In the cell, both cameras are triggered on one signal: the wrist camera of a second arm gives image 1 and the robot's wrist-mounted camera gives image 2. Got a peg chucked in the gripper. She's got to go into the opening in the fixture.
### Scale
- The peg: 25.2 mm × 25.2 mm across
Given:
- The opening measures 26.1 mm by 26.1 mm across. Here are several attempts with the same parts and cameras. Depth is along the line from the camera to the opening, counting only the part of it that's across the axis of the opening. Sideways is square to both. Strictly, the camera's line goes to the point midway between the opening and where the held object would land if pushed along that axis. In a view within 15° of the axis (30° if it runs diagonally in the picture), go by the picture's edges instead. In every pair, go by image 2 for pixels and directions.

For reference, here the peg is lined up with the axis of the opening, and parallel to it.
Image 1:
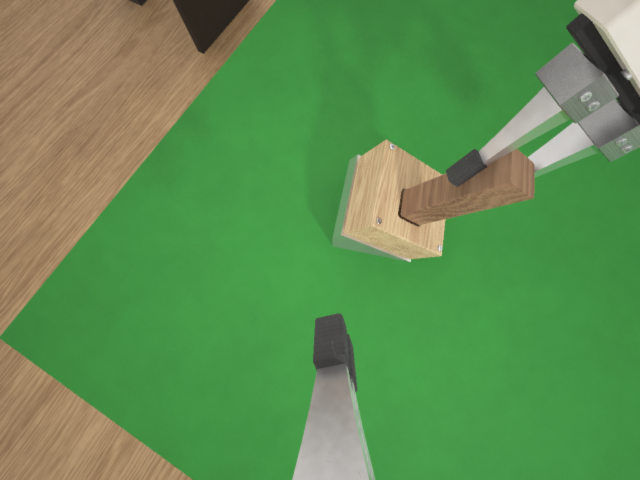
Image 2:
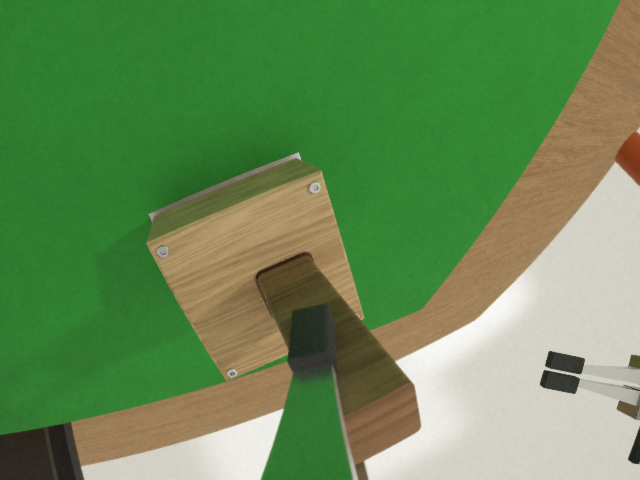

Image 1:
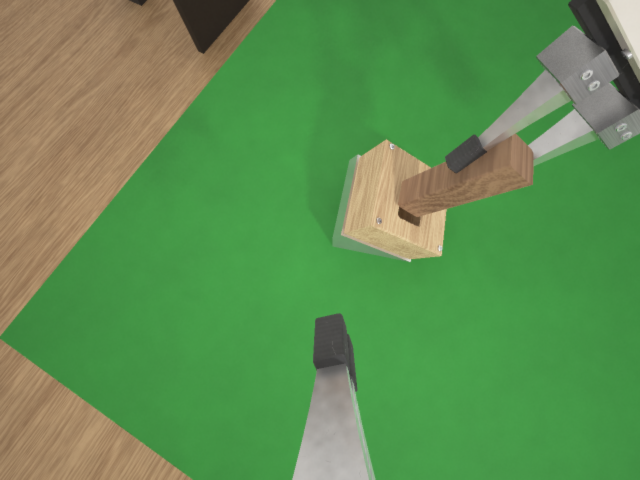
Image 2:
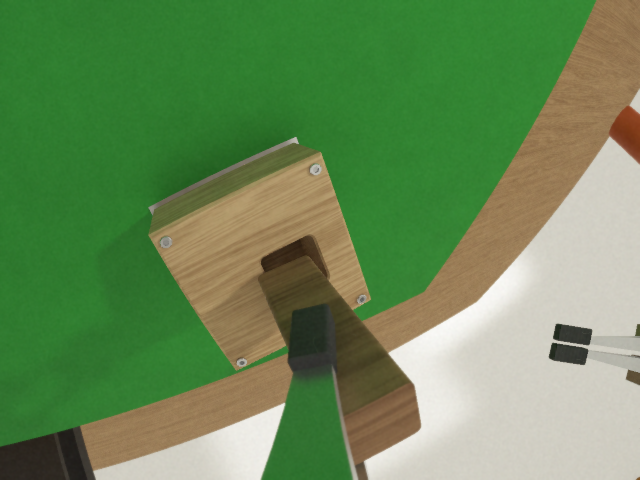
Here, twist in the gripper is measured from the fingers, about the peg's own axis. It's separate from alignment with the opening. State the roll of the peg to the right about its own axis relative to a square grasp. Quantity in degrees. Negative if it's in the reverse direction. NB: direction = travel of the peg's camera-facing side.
0.0

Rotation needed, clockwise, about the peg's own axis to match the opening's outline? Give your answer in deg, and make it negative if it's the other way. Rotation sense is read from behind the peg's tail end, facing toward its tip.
-3.2

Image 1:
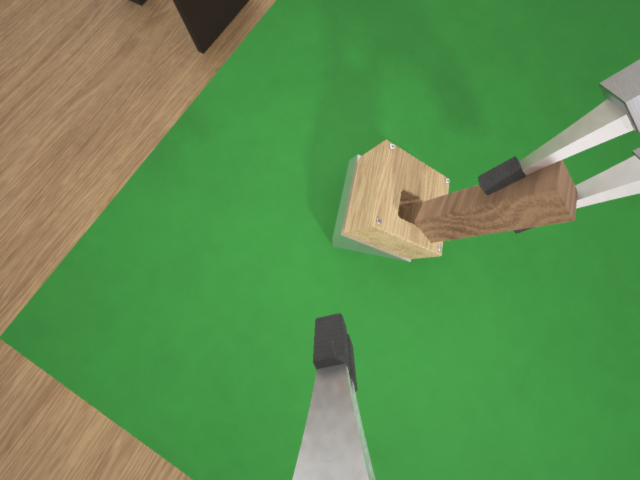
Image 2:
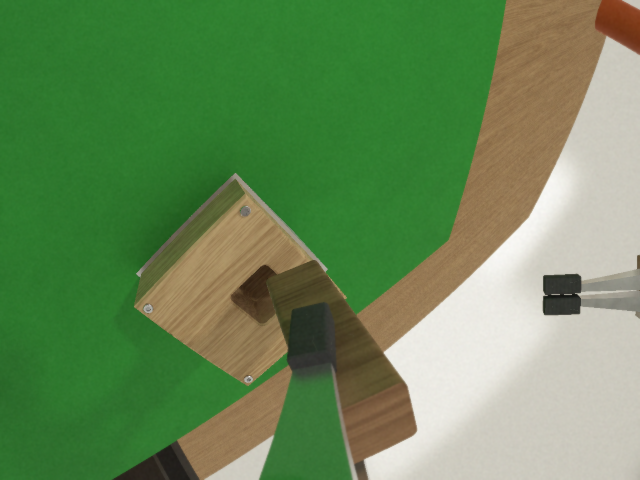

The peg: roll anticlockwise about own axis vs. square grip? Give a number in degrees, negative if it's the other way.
+0.1

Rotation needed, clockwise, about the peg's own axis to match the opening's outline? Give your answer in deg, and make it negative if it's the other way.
-22.0
